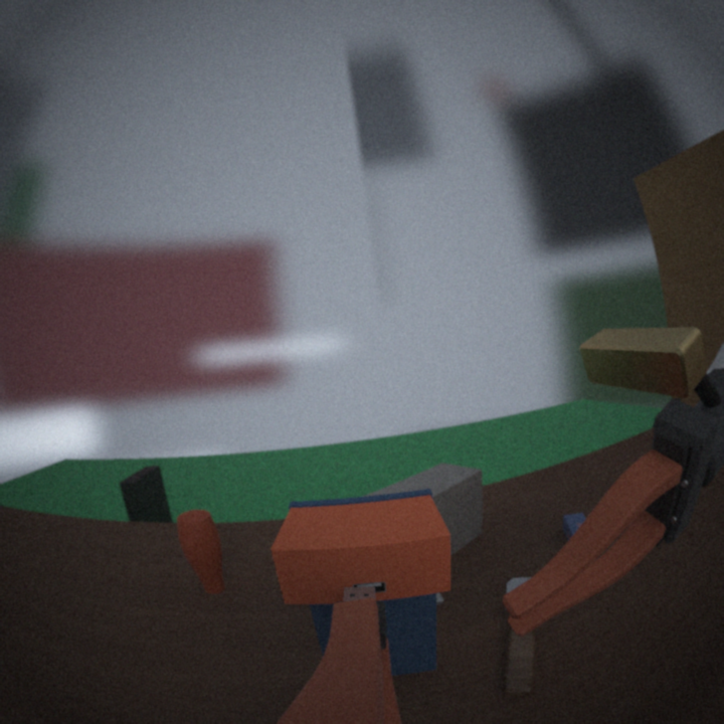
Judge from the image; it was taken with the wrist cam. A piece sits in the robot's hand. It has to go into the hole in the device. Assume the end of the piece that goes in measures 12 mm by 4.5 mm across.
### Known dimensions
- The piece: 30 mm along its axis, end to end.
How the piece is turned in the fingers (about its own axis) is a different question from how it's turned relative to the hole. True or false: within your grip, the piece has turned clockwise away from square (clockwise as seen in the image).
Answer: True

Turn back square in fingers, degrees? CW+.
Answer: -11°

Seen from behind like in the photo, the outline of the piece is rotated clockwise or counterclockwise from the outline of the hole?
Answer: clockwise

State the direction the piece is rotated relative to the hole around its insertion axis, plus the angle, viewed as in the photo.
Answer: clockwise, 4°

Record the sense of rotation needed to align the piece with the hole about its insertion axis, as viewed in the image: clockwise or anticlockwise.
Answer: anticlockwise

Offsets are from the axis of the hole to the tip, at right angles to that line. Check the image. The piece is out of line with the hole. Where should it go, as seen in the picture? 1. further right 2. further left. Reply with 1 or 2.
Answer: 1

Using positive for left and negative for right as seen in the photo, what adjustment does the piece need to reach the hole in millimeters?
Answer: -4.0 mm
